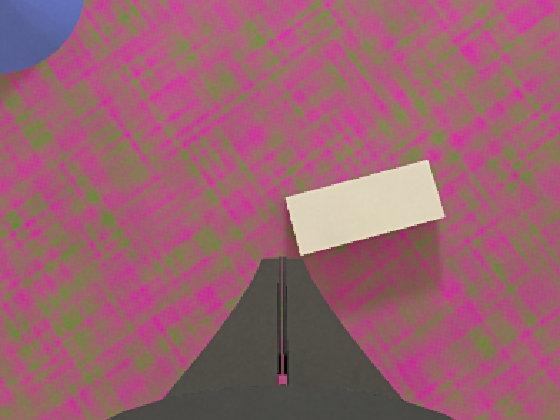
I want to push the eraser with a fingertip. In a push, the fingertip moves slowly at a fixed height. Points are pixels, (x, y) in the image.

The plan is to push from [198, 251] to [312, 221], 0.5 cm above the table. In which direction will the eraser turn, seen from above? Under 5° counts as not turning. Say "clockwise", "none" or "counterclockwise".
none
